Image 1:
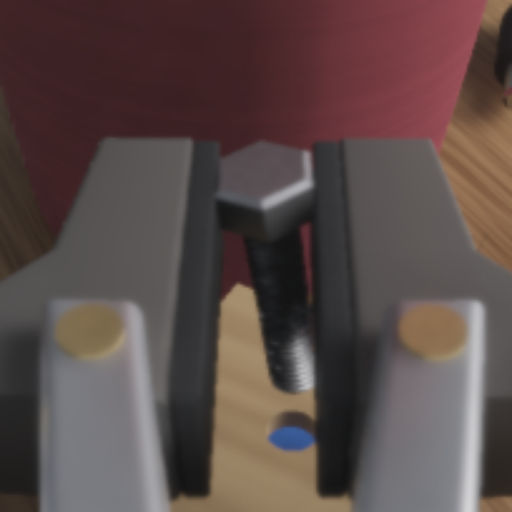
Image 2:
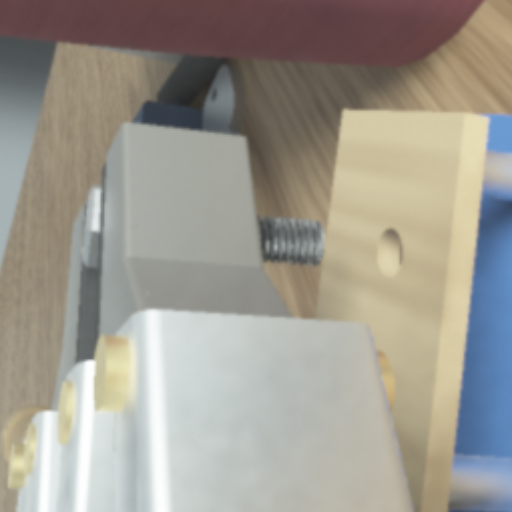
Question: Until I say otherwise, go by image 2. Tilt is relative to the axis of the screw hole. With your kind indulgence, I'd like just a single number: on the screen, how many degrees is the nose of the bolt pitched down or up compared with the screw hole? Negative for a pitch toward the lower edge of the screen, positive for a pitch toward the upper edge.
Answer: +3°

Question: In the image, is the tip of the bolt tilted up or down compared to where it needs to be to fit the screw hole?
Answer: up

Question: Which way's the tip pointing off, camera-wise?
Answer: Toward the camera.

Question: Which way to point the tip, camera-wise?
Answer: Away from the camera.

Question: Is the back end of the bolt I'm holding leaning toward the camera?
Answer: No.
